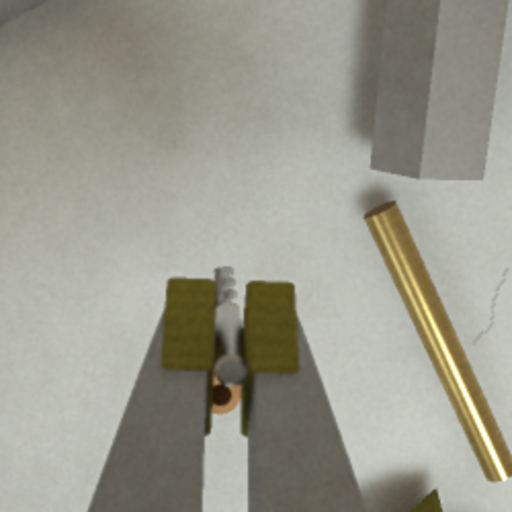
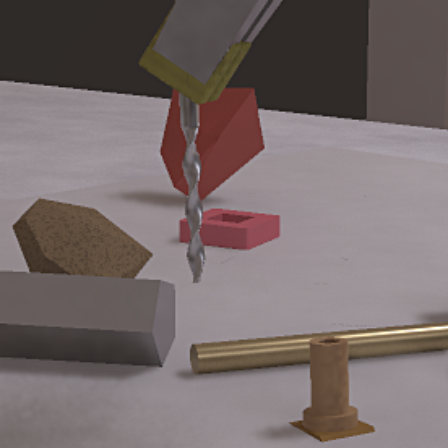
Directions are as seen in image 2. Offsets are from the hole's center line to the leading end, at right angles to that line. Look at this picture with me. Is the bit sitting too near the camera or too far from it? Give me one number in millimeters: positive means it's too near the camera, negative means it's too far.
-5.4 mm
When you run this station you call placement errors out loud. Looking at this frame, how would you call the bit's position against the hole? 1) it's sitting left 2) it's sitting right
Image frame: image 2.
1
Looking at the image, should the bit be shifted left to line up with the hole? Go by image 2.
No
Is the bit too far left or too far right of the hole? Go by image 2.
left
